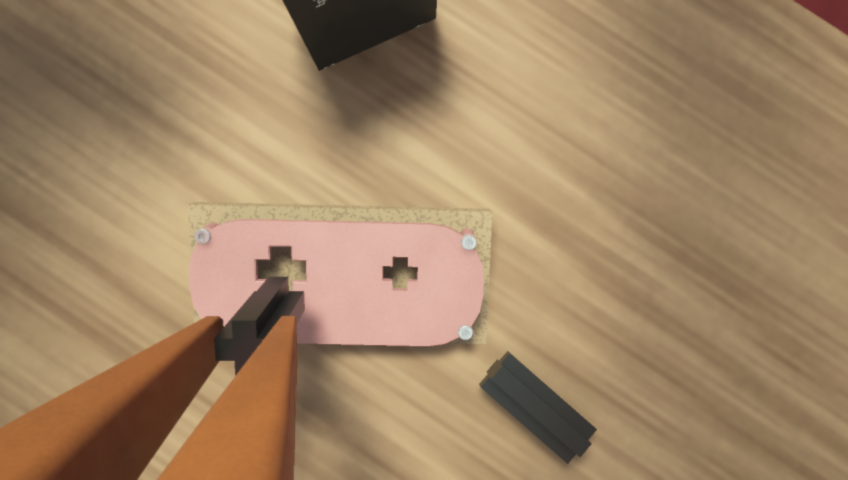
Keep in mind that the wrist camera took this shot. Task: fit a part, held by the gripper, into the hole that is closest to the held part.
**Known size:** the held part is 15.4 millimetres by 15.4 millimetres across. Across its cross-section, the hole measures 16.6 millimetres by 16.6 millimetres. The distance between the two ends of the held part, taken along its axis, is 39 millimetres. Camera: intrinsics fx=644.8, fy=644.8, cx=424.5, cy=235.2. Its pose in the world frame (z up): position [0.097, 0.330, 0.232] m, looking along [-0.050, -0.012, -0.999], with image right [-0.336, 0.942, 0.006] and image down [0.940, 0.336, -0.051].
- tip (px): [279, 300]
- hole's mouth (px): [280, 271]
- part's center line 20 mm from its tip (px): [264, 323]
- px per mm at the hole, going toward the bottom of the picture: 2.9
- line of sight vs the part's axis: 22.2°
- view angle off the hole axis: 19.7°
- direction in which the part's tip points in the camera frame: [0.00, -0.22, 0.98]
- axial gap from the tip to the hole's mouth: 15.3 mm
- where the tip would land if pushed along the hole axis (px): [289, 286]
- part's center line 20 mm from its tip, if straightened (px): [264, 322]
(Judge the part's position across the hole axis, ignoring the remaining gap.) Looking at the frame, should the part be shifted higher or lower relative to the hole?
Higher
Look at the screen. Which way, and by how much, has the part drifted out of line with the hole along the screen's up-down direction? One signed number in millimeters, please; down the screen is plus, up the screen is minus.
+5.2 mm
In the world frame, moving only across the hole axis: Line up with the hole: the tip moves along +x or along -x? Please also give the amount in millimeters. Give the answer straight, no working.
3.8 mm -x
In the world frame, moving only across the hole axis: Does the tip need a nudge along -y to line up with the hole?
yes
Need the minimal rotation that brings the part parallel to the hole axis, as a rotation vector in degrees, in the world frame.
[0, -1, 0]
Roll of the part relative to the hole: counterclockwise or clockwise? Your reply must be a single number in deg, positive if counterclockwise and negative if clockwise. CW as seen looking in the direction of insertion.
1.3
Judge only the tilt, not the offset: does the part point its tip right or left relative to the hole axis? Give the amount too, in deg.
0.0°
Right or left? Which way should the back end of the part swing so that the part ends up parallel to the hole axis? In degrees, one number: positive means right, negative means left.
0.0
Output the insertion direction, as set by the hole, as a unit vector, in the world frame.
[-0.25, -0.08, -0.97]
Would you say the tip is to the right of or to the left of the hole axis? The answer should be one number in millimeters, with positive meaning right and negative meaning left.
2.8
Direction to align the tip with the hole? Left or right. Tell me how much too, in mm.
2.8 mm left
